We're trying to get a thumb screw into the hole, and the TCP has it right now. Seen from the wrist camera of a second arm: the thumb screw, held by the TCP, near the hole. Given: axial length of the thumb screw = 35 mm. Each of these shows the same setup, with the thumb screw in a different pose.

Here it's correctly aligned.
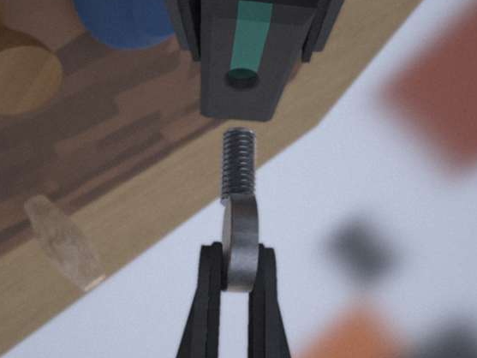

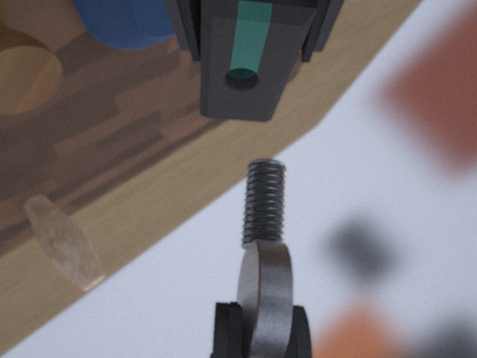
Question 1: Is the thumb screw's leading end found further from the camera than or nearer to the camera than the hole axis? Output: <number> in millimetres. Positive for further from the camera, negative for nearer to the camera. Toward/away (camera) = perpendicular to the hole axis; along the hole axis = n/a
-7.2
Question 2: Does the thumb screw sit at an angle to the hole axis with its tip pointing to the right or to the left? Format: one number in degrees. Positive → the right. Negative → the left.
3
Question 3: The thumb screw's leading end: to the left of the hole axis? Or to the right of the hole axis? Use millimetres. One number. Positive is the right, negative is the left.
5.9
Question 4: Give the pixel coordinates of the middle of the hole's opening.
(241, 80)

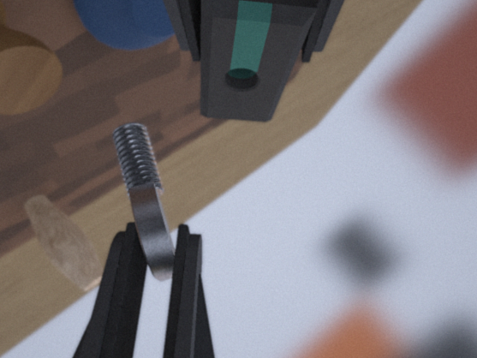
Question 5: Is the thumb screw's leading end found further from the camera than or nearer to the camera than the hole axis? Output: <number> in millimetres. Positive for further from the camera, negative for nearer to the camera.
4.7
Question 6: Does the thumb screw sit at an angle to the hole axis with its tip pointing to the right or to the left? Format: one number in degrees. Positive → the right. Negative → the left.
-20
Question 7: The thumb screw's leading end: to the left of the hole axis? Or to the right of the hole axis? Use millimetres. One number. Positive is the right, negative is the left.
-25.1
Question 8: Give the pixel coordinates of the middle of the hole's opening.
(241, 80)

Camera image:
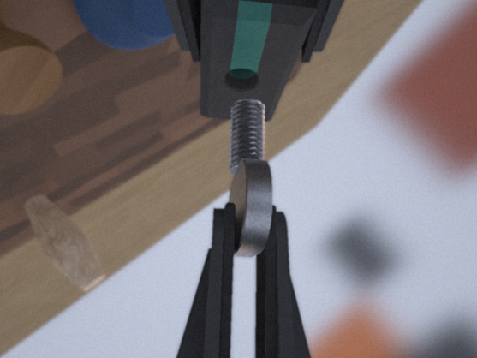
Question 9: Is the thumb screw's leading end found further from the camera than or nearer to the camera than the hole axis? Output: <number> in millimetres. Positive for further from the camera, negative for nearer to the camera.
0.1
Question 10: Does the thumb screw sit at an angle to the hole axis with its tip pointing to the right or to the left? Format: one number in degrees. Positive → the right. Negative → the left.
0
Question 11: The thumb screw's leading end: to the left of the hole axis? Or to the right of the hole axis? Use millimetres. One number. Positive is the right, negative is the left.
1.8
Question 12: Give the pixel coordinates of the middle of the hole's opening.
(241, 80)

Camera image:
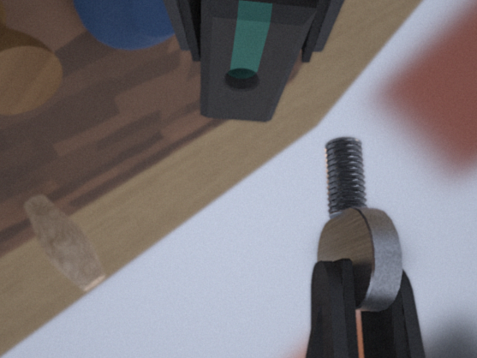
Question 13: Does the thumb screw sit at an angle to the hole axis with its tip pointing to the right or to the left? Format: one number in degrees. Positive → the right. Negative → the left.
0
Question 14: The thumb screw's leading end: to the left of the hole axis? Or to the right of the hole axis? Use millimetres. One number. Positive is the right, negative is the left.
22.7
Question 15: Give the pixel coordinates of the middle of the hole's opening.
(241, 80)

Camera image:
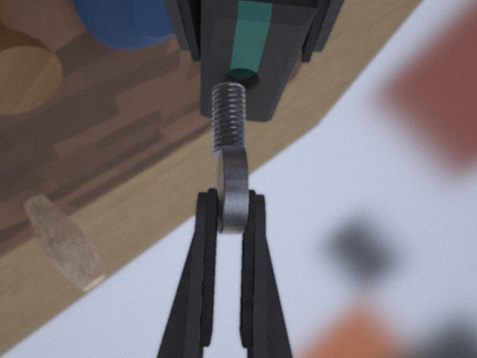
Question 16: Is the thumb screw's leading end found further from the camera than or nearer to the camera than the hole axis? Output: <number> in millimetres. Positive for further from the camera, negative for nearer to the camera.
0.0
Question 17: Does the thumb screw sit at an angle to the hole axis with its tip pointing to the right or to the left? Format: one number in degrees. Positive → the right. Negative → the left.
-3
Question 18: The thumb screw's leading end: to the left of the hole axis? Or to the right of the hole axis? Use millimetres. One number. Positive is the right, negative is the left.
-3.0
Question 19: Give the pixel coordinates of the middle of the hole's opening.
(241, 80)

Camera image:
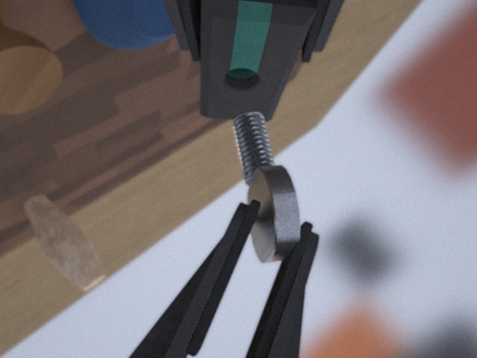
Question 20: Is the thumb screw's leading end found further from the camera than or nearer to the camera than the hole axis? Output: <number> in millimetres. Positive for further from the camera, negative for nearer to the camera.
4.4
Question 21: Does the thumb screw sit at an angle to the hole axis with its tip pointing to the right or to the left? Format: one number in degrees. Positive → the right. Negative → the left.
-12
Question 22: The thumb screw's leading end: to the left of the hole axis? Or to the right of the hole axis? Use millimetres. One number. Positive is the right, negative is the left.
1.9
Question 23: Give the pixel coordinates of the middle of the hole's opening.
(241, 80)

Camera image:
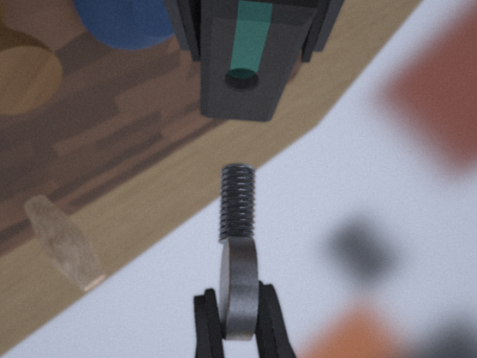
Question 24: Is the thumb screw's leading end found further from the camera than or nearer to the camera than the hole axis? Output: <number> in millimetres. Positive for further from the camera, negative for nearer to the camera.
0.1
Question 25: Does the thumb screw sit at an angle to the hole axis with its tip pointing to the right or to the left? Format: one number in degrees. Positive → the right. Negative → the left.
0
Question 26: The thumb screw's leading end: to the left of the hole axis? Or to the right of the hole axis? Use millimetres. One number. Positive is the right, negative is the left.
0.0
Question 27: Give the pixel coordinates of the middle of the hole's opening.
(241, 80)
